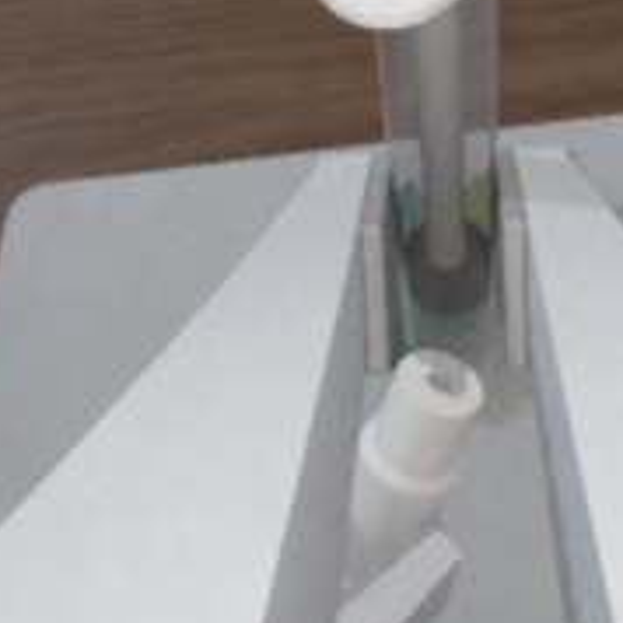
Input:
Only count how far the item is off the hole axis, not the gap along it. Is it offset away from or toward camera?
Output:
Toward

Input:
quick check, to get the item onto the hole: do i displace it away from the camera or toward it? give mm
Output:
away from the camera, 14 mm

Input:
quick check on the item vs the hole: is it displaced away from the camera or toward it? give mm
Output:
toward the camera, 14 mm

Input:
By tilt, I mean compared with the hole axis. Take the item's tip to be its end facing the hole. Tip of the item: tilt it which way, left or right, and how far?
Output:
12.9° to the left

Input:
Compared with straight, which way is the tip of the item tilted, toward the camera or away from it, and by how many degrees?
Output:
Away from the camera, 25.4°

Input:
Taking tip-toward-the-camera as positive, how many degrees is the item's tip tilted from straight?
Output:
-25.4 degrees
